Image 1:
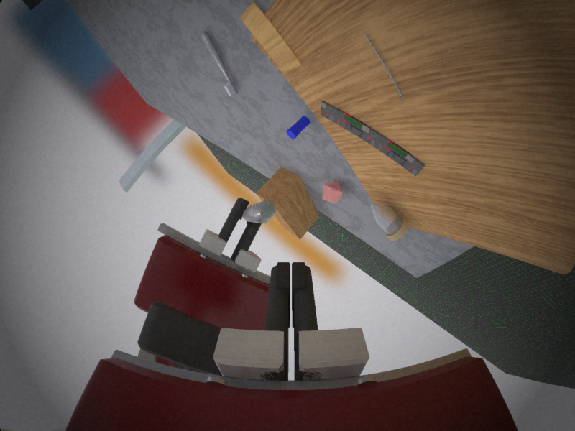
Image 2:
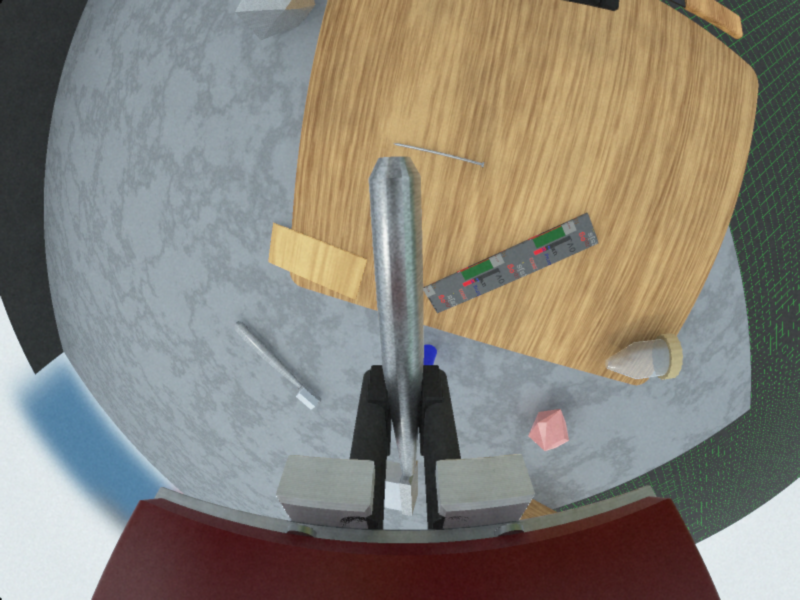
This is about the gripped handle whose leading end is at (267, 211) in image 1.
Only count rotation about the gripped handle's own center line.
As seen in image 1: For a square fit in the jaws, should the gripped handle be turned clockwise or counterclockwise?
counterclockwise
